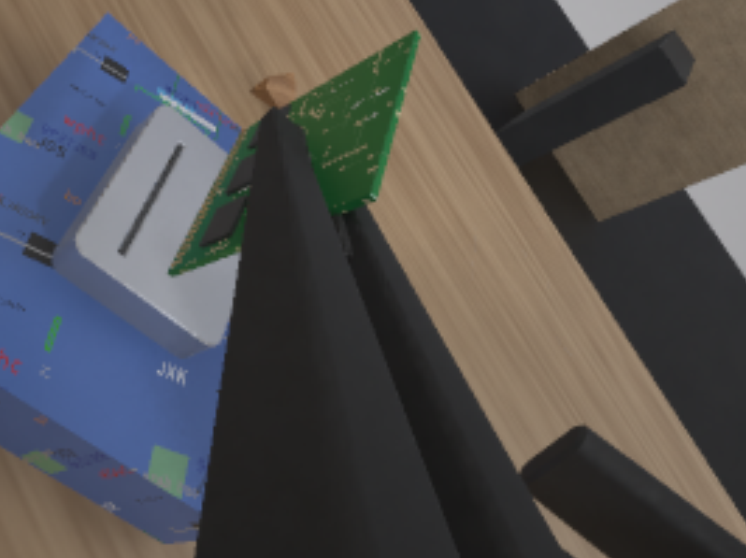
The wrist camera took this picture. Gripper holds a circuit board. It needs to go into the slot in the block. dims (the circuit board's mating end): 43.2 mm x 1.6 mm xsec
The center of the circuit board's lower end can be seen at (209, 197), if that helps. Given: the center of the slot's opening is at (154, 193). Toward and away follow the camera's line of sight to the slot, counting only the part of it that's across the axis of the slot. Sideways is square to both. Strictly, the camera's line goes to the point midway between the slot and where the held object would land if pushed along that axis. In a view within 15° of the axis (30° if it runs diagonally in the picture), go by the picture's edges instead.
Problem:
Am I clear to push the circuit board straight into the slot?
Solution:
No. Swing the circuit board's back end 5° up in the image and 4° away from the camera, pivoting on its leading end. Move the circuit board 8.7 mm up in the image and 15.7 mm away from the camera. Then slide it straight in.
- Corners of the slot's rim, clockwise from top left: (179, 141), (185, 145), (124, 255), (118, 251)
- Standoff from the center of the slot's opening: 31.4 mm
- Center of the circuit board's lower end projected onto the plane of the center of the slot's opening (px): (136, 247)
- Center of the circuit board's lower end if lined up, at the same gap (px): (224, 140)
